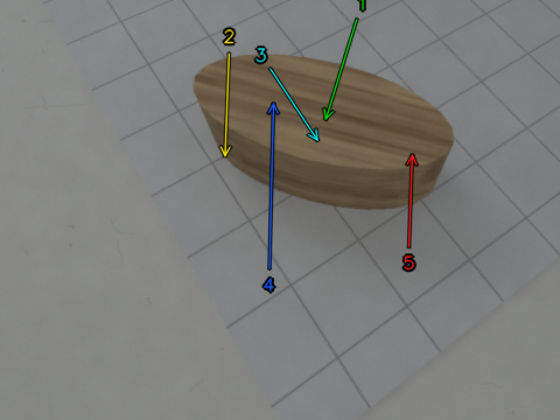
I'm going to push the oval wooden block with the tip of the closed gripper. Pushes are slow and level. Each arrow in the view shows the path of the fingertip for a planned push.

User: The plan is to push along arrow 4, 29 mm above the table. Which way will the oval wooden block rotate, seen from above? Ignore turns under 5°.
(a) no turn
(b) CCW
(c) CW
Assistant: c
